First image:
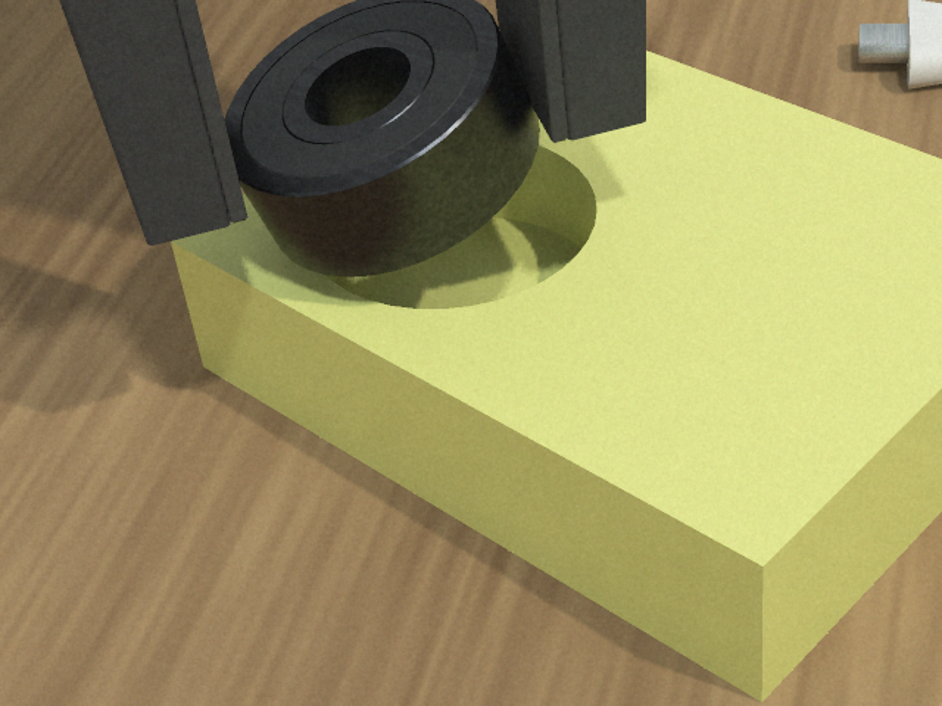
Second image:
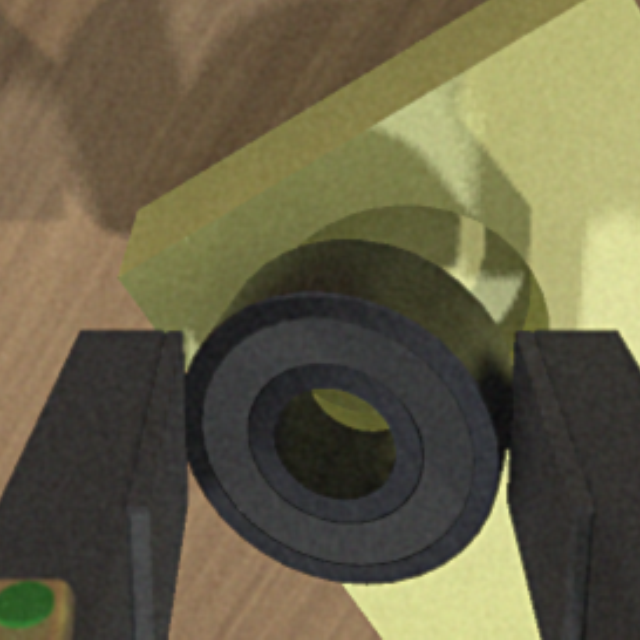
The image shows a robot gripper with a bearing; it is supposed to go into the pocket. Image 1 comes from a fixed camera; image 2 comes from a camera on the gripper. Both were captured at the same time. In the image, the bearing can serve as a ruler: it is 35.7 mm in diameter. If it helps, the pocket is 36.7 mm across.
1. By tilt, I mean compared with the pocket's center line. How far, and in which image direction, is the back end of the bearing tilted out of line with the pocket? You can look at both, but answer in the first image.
16° to the left
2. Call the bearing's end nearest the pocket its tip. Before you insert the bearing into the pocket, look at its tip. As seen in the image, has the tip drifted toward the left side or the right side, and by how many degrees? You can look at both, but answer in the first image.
The right side, 16 degrees
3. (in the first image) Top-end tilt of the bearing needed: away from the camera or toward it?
The top end needs tilting 4° away from the camera.
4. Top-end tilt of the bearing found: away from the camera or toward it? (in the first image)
The top end is tilted 4° toward the camera.
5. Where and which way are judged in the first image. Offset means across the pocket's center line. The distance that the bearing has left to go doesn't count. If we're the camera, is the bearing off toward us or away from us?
toward us
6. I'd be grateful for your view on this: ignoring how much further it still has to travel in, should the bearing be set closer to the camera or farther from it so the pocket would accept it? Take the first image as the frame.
farther
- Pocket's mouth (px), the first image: (451, 216)
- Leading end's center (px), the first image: (402, 168)
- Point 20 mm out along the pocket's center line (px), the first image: (433, 81)
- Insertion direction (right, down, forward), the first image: [0.10, 0.76, 0.65]
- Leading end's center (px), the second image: (363, 379)
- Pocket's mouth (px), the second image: (402, 343)
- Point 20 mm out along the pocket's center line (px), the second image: (417, 432)
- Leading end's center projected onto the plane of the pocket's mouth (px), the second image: (359, 343)
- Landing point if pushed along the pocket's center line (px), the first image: (411, 226)
